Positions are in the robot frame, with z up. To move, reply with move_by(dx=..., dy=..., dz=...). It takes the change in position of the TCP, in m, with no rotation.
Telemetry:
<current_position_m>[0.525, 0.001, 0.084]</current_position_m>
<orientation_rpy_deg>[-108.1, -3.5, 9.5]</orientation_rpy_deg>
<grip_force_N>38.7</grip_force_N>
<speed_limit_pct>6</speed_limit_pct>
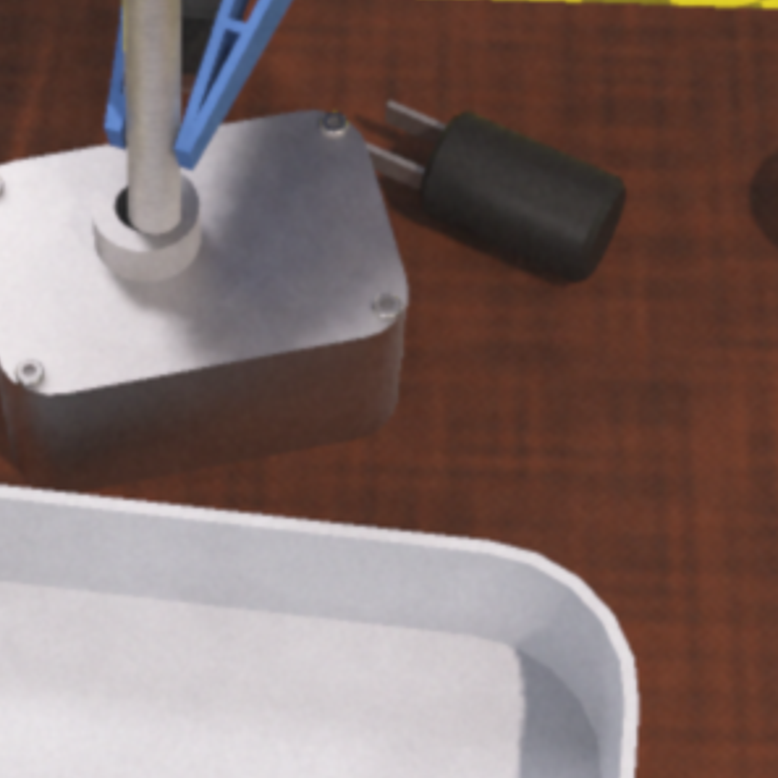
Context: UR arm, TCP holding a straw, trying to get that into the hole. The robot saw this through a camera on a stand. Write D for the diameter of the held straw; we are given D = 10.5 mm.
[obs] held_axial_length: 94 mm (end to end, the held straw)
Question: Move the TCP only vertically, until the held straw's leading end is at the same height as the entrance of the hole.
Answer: move_by(dx=0.000, dy=0.000, dz=-0.001)

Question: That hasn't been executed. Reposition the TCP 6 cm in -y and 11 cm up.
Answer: move_by(dx=0.000, dy=-0.060, dz=0.110)
